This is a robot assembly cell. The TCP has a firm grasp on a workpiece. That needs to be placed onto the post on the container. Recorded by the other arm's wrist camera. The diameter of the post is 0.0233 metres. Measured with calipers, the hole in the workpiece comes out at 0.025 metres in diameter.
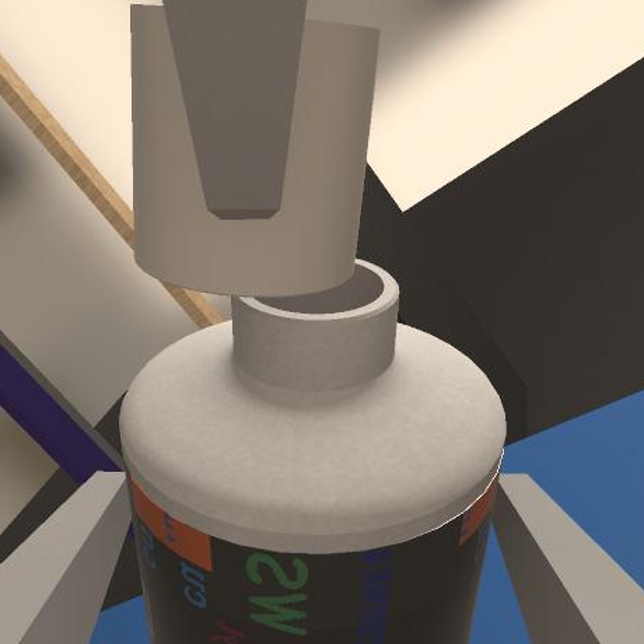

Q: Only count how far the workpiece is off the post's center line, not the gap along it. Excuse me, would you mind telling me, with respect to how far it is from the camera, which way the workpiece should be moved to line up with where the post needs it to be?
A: Farther from the camera
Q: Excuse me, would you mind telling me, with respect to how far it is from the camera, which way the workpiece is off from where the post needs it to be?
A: Too near the camera
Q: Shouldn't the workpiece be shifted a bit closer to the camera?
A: No
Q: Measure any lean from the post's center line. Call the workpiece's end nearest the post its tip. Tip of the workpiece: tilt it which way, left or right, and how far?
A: 4.4° to the right
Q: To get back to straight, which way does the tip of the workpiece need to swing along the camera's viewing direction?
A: Away from the camera
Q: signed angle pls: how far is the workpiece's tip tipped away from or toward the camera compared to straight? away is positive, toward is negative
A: -5.5°
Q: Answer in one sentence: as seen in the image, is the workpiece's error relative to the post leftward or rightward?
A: Its error is leftward.
